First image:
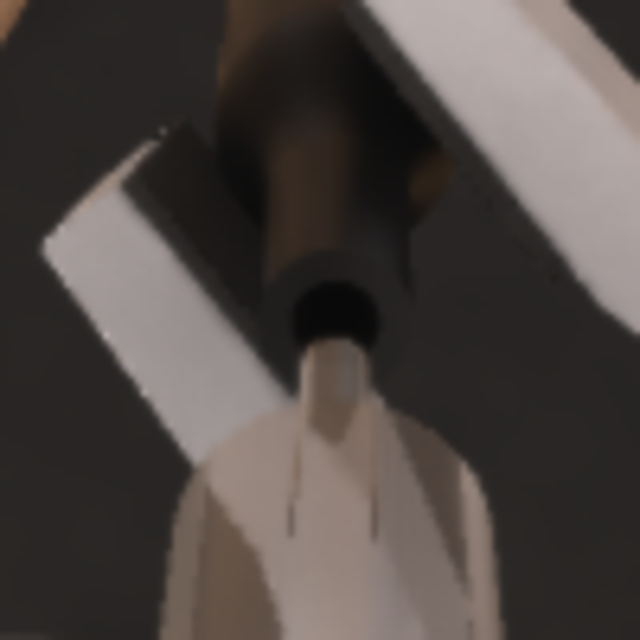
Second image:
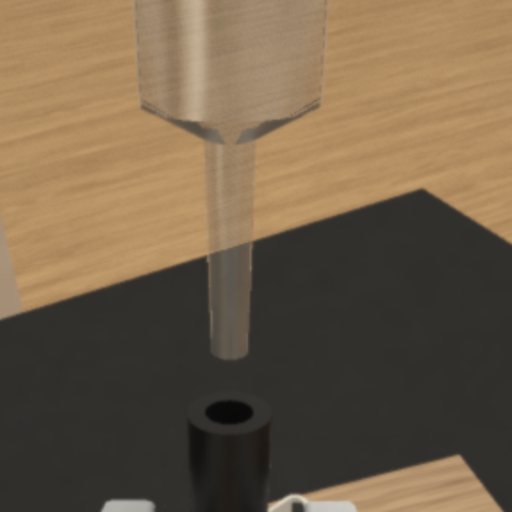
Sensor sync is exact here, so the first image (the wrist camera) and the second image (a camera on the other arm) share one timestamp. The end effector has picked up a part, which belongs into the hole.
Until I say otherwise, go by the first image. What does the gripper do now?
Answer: It's lined up and straight, so slide it straight in.
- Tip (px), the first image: (334, 369)
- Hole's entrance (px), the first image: (335, 323)
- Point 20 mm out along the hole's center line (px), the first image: (333, 458)
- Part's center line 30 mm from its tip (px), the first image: (331, 602)
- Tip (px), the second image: (229, 351)
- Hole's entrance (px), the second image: (229, 412)
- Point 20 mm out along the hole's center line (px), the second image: (229, 229)
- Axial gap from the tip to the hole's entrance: 0.73 cm
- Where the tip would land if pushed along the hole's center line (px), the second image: (229, 412)
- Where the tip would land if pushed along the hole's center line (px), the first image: (335, 323)
